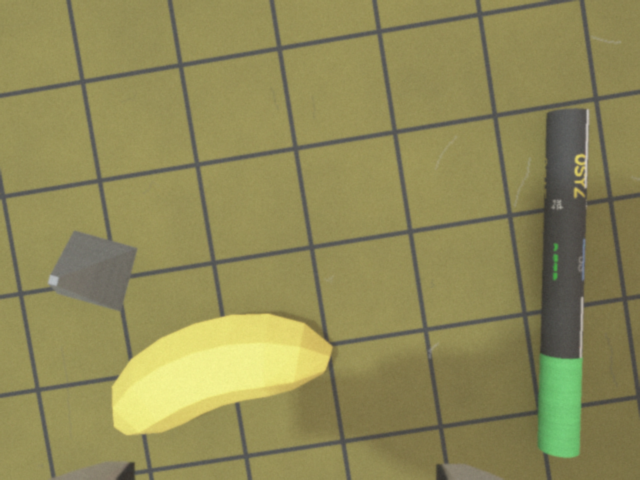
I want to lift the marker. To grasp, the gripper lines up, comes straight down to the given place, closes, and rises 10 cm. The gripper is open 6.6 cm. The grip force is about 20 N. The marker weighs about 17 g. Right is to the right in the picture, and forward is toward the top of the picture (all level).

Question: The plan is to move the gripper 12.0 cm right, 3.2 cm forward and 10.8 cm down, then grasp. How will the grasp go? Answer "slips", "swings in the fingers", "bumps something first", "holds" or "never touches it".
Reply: holds

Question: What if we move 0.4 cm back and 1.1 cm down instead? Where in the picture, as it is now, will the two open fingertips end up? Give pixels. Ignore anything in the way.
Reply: [153, 471] and [427, 473]

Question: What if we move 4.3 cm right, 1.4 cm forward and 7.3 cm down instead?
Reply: [329, 340] and [517, 340]

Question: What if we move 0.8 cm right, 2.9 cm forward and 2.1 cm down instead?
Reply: [196, 326] and [453, 327]
